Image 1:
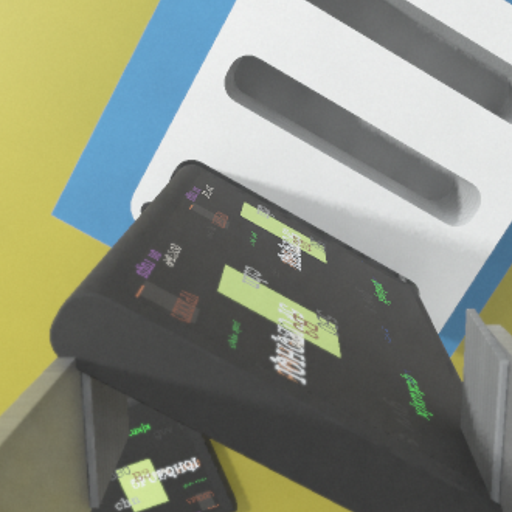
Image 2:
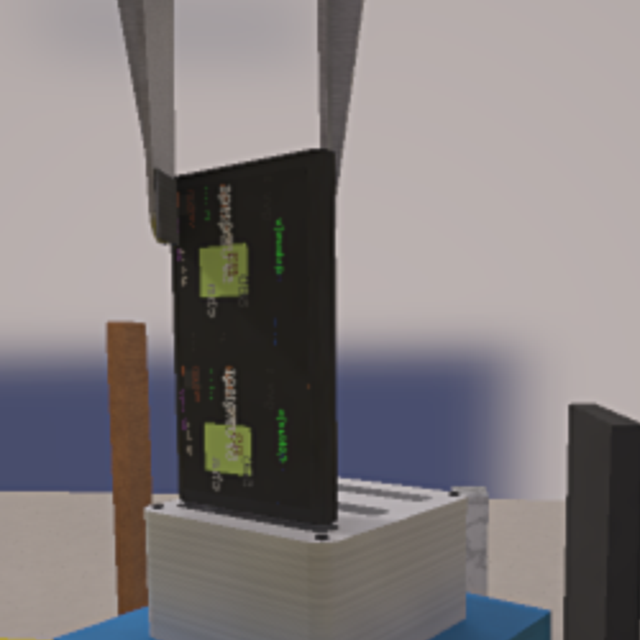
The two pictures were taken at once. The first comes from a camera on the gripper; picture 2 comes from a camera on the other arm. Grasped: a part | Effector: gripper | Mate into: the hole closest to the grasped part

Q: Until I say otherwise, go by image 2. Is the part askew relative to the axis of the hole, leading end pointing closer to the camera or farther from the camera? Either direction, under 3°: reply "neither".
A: neither
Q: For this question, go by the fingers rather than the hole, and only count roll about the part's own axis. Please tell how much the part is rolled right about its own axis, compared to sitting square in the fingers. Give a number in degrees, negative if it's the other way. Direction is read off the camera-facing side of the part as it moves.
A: -30
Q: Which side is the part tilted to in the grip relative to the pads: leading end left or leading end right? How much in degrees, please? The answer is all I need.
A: 0°
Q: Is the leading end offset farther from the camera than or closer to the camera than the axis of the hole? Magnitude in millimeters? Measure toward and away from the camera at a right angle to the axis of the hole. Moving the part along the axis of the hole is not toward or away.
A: 0.1 mm closer
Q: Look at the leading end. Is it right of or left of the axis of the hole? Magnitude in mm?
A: 0.3 mm right
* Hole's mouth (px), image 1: (296, 242)
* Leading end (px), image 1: (297, 244)
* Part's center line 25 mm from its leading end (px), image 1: (298, 268)
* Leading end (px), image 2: (253, 509)
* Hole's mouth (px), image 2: (252, 515)
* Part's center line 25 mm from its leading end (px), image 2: (251, 439)
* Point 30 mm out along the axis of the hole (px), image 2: (250, 431)
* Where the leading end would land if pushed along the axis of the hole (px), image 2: (253, 515)
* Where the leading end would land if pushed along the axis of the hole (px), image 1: (297, 242)
